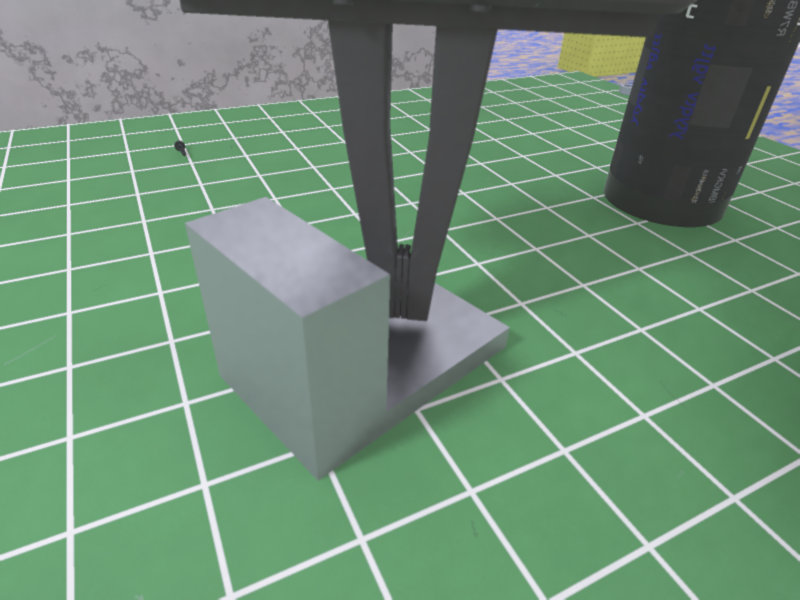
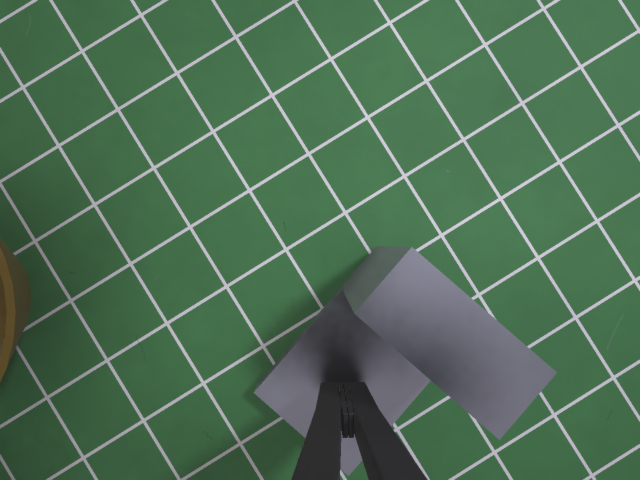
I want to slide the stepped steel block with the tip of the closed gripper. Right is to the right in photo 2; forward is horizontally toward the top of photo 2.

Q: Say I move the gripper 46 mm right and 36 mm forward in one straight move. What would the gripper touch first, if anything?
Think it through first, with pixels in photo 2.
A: Path of the gripper's tip: (343, 392) to (444, 313)
Height above the table: 15 mm to 15 mm
After 22 mm, a finger hits the stepped steel block at (459, 402).
Answer: The stepped steel block

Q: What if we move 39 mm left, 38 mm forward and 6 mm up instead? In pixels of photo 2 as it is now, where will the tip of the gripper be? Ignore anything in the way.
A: (255, 310)

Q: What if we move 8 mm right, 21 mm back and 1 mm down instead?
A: (360, 437)
